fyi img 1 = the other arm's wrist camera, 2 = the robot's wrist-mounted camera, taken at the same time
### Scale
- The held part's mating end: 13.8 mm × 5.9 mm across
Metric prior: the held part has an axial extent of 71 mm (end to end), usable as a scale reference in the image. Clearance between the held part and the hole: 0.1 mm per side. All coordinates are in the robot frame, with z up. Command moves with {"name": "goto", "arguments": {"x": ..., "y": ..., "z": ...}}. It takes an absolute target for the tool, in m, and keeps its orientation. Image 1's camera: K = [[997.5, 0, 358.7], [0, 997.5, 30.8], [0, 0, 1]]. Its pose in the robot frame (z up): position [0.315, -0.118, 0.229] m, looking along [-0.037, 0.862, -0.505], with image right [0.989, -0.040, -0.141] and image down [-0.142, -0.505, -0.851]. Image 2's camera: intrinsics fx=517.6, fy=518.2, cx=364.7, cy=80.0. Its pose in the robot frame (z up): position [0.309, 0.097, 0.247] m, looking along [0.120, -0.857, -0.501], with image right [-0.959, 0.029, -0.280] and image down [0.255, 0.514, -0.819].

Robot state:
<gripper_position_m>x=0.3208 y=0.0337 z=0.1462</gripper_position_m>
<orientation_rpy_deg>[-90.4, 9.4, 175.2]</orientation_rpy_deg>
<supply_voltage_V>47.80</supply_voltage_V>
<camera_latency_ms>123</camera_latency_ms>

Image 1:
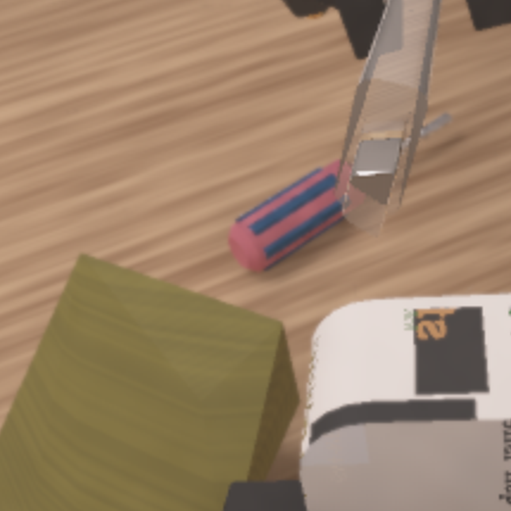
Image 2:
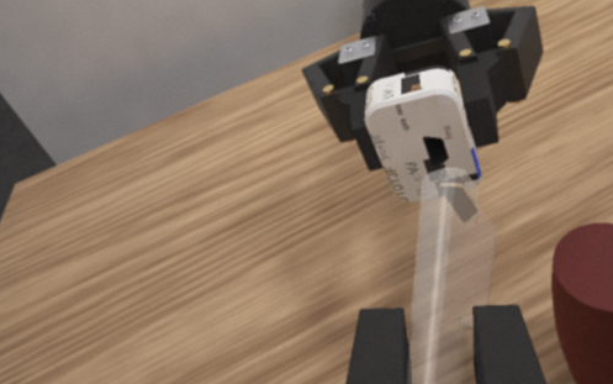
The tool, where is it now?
x=0.3208 y=0.0337 z=0.1462
